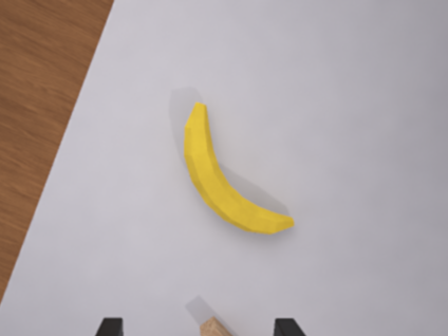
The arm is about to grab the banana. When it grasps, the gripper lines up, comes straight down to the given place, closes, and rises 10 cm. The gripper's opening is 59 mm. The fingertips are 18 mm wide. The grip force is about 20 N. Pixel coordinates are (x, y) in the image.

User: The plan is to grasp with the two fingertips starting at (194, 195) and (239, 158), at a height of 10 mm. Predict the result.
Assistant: It's held firmly, and lifts cleanly.
